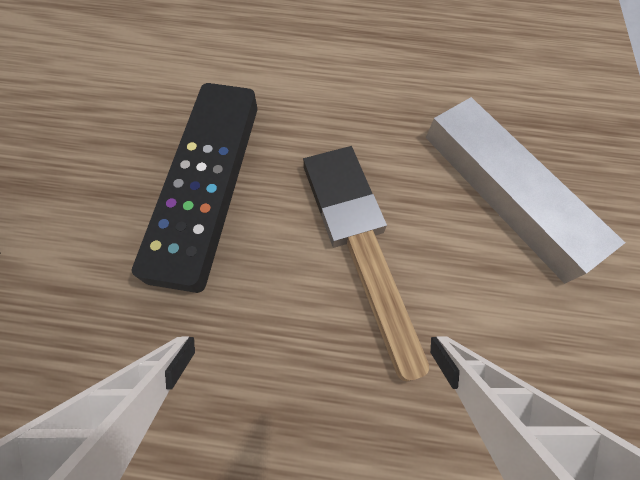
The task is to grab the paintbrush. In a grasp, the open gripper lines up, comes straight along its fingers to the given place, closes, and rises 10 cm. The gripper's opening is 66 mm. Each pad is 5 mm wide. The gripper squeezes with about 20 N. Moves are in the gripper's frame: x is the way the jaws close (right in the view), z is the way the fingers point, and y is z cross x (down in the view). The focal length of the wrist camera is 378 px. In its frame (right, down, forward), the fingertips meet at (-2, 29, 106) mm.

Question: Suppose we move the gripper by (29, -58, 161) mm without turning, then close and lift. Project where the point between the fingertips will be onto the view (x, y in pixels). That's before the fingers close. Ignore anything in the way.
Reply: (356, 150)

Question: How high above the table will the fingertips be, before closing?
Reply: 39 mm

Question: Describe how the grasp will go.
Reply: The fingers miss it, and close on air.
